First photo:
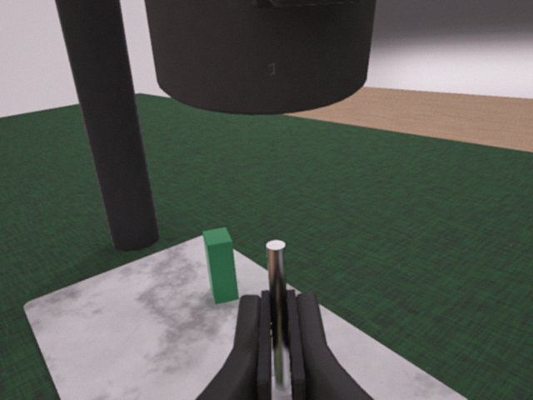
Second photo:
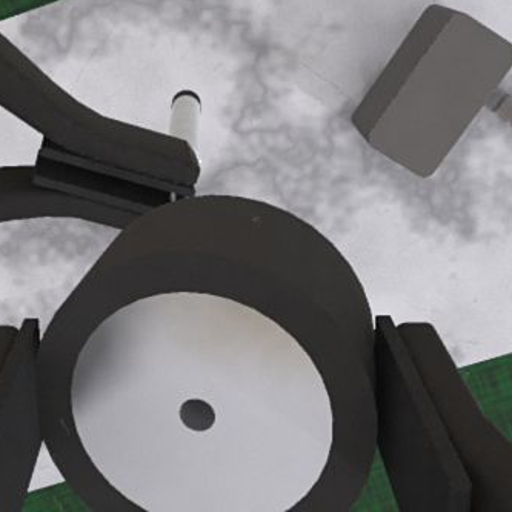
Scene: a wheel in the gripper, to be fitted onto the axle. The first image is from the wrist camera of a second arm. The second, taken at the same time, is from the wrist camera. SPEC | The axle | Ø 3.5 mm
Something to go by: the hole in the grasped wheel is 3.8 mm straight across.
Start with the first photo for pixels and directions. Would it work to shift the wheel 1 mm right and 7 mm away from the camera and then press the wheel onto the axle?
No. That move goes the wrong way. Swing the wheel's tail end 11° away from the camera, pivoting on its leading end. Shift the wheel 1 mm right and 7 mm toward the camera. Then push it straight on.
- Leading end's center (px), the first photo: (262, 76)
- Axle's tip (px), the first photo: (275, 244)
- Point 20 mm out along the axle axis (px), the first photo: (270, 140)
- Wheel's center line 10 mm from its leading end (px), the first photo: (260, 15)
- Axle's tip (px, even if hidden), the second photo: (177, 229)
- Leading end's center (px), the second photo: (225, 330)
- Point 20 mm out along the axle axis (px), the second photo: (174, 285)
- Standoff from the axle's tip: 30 mm
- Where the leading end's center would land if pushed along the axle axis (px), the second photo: (220, 236)
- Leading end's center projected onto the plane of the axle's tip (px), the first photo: (270, 228)
